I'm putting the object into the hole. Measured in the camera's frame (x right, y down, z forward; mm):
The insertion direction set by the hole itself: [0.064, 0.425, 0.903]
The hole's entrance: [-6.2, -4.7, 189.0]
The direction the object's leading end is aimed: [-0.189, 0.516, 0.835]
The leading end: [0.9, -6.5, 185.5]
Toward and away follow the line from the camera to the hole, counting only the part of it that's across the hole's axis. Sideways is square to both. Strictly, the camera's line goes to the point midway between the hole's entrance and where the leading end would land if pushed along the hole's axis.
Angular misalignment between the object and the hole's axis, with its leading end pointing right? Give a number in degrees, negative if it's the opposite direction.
-15
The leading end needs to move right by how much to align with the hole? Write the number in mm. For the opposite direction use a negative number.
-7
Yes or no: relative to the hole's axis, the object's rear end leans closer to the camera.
No
